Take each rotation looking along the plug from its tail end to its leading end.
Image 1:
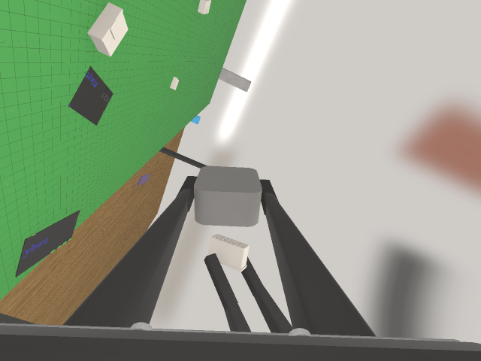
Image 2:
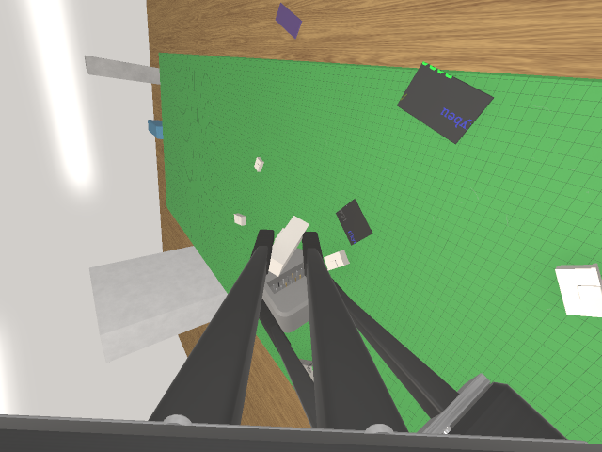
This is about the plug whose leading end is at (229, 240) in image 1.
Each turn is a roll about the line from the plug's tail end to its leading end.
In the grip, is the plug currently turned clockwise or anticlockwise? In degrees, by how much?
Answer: clockwise, 27 degrees

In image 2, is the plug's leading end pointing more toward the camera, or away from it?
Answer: away

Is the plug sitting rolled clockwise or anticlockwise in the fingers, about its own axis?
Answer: clockwise
